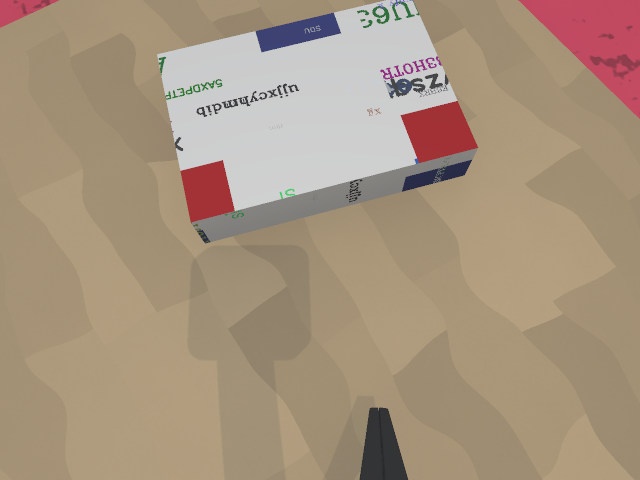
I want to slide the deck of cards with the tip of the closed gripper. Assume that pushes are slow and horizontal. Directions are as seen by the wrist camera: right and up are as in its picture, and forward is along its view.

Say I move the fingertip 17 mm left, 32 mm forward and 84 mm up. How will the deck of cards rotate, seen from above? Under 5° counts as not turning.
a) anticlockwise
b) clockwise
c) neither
c
